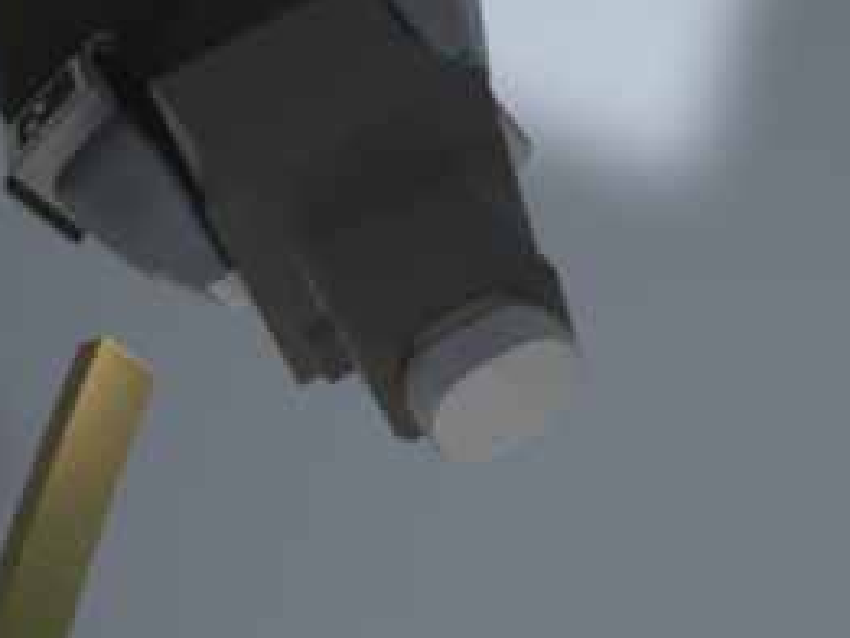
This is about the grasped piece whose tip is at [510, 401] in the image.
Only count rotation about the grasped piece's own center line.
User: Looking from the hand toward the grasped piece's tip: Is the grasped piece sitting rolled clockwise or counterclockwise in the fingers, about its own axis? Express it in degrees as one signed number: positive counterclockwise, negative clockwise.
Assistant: +19

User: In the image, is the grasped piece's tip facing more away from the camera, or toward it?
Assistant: toward

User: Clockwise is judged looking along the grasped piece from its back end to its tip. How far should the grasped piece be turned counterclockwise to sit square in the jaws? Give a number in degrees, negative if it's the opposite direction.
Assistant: -19
